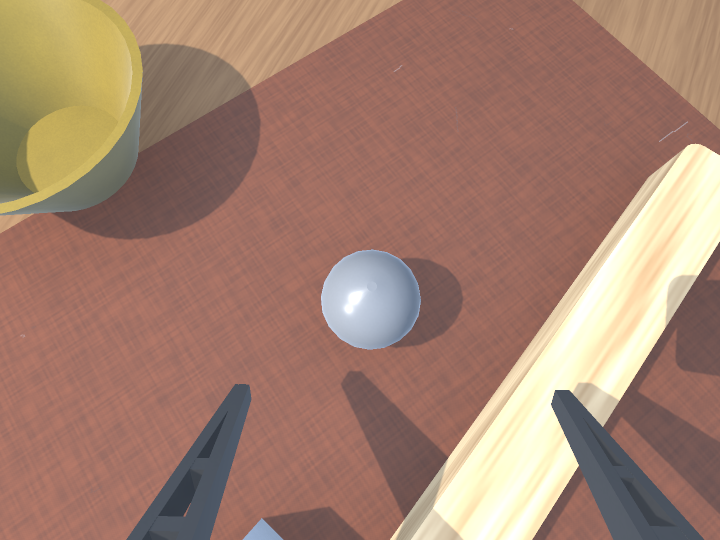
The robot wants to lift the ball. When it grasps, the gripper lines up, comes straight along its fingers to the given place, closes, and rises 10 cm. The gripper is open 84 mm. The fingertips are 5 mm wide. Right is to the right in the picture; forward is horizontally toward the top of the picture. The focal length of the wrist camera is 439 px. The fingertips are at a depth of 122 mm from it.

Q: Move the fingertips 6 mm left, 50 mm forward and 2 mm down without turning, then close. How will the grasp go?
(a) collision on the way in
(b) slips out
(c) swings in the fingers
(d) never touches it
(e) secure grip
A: d

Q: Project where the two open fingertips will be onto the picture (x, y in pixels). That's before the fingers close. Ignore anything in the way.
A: [244, 229] and [510, 233]

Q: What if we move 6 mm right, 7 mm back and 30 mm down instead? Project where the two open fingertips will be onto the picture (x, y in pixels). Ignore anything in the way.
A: [288, 416] and [536, 420]

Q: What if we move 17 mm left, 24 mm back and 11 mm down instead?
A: [193, 479] and [488, 484]
